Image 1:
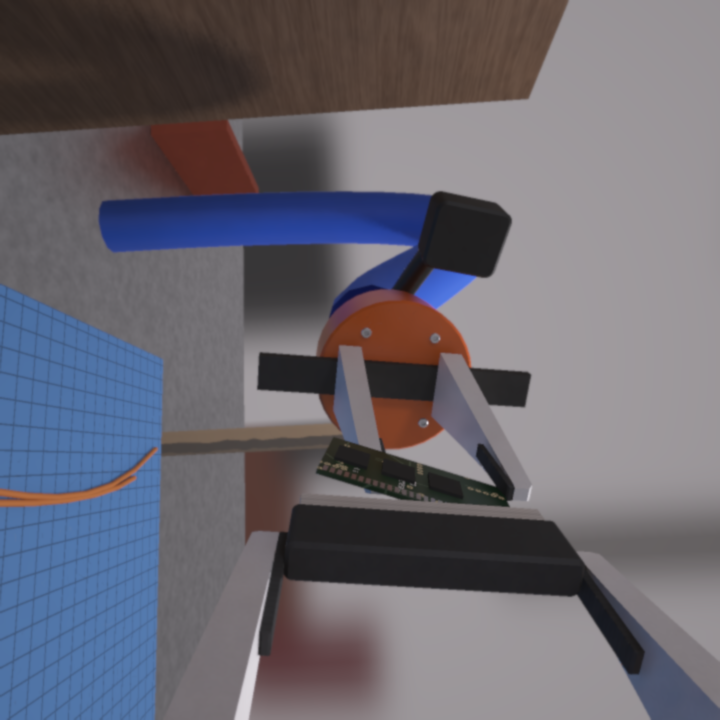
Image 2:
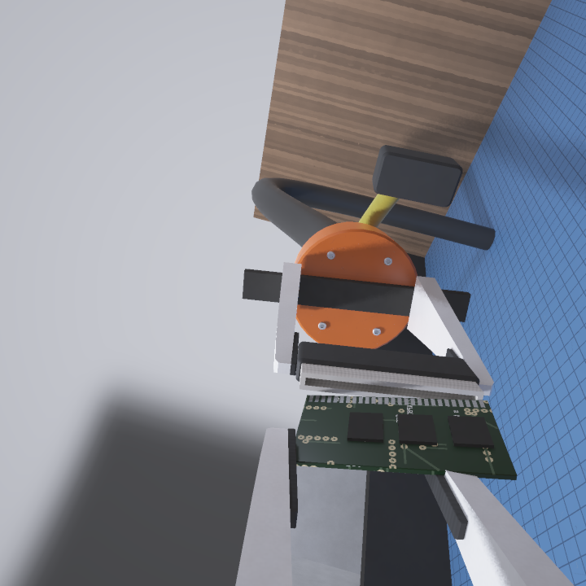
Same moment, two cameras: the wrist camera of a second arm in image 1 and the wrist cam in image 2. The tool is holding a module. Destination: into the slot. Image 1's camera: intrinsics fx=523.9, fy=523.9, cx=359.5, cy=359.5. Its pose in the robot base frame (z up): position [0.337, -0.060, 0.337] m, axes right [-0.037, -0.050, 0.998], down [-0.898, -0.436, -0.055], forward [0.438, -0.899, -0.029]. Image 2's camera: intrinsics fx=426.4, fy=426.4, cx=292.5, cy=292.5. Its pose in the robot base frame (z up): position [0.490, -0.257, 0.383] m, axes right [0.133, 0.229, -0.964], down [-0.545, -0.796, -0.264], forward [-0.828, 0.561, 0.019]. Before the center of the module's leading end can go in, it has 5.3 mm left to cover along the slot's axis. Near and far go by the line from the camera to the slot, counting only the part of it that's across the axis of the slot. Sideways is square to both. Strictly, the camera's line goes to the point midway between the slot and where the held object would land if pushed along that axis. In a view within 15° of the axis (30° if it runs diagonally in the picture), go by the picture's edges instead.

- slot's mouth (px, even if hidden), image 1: (419, 512)
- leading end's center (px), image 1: (417, 502)
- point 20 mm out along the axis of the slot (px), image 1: (409, 476)
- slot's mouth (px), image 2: (390, 390)
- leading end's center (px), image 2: (393, 399)
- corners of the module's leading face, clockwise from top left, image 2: (309, 394), (484, 399), (484, 404), (309, 398)
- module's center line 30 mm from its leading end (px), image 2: (396, 467)
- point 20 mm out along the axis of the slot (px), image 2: (403, 425)
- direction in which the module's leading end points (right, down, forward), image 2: [0.19, -0.35, 0.92]
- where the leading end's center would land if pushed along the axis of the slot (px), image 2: (390, 391)
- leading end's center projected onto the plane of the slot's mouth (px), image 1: (420, 512)

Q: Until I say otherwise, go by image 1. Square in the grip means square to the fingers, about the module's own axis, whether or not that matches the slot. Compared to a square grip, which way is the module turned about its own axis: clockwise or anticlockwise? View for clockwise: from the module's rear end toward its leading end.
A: anticlockwise

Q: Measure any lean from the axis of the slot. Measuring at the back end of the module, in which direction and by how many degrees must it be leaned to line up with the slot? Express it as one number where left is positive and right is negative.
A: +5°

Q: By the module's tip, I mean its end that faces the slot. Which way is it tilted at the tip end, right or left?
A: left

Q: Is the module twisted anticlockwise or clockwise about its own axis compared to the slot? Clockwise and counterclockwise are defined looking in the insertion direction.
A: anticlockwise

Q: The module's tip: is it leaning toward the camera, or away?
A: toward

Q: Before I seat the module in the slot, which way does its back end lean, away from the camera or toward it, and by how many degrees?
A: Away from the camera, by 8 degrees.
